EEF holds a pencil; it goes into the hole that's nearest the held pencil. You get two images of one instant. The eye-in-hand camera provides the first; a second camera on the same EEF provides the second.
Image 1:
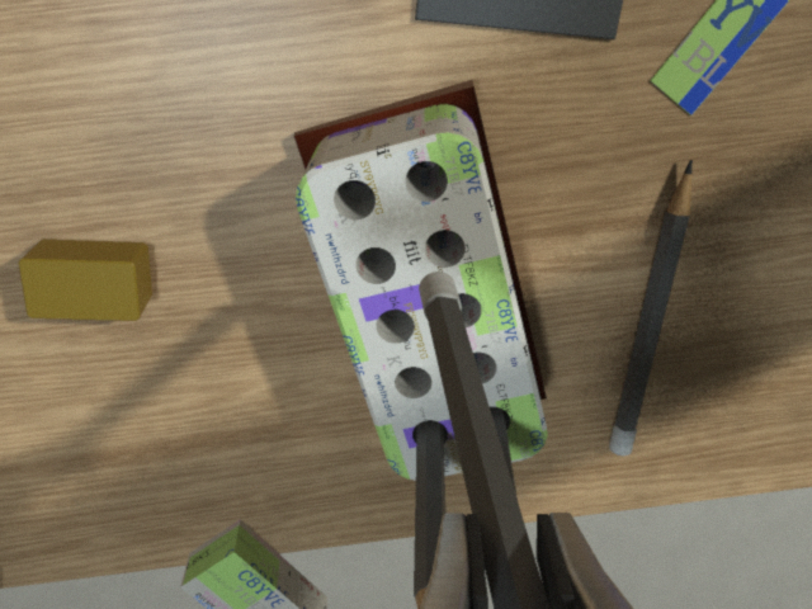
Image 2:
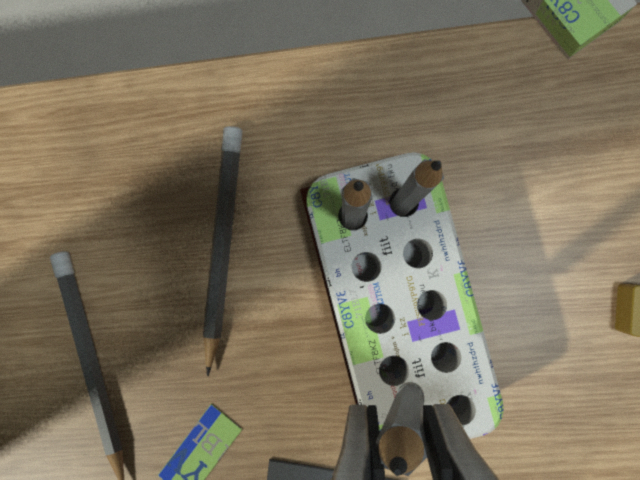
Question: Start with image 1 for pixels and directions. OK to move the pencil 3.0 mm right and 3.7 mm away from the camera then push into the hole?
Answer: Not yet. Swing the pencil's tail end 7° left and 6° towards the camera, pivoting on its leading end. Then make that move, and push it straight in.
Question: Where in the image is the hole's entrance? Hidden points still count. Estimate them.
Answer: (444, 248)
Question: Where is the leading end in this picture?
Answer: (436, 285)
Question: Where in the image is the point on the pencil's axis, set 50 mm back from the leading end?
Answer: (467, 401)
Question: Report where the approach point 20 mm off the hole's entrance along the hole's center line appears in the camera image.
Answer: (446, 274)
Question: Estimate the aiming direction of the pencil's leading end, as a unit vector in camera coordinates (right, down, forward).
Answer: [-0.10, -0.54, 0.84]
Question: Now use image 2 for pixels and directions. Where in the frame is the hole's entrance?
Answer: (394, 370)
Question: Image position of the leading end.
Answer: (410, 395)
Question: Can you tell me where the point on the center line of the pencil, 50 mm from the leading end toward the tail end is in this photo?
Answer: (407, 411)
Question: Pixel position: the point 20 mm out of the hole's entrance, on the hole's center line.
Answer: (398, 378)
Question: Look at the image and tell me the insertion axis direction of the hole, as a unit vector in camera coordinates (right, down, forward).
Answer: [0.04, 0.05, 1.00]
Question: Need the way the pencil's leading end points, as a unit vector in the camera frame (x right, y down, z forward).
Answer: [0.16, 0.16, 0.97]
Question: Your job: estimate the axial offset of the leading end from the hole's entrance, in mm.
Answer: 34.9 mm
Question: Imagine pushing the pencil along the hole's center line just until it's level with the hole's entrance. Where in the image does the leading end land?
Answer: (401, 379)
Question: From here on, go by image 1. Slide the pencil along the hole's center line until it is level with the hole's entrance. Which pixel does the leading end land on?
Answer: (435, 238)
